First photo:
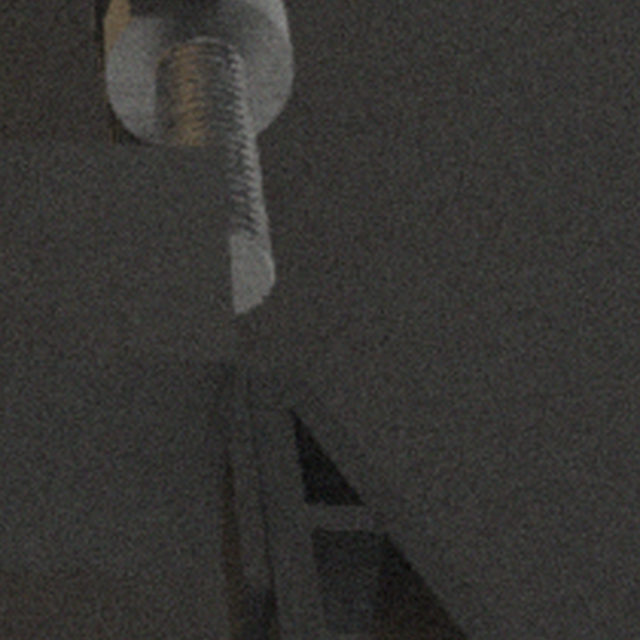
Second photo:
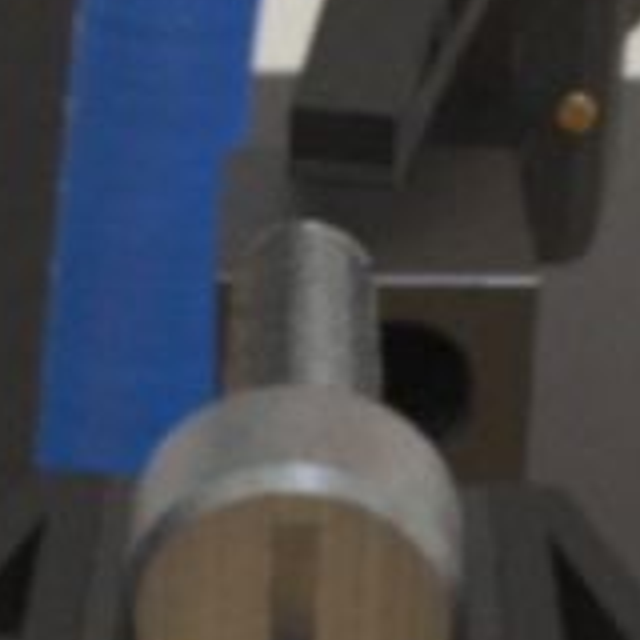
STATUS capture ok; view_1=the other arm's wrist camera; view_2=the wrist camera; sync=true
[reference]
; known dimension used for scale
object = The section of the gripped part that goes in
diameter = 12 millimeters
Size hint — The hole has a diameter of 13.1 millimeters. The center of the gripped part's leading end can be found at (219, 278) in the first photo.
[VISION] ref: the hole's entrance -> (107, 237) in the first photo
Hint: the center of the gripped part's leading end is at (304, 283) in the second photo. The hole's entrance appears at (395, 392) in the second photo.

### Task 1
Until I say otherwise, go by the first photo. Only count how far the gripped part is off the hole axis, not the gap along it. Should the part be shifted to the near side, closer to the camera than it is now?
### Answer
Yes
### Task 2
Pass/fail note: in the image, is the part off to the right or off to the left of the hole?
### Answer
Off to the right
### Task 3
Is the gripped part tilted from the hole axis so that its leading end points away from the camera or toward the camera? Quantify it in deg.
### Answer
Toward, 1 degree
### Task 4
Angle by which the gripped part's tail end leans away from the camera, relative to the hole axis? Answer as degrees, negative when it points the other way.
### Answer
1
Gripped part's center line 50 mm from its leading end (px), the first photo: (194, 26)
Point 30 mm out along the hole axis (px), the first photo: (110, 69)
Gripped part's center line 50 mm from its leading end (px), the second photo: (292, 621)
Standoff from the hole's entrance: 3.8 mm
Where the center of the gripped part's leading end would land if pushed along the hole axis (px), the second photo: (304, 264)
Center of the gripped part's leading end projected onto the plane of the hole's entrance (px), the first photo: (220, 302)
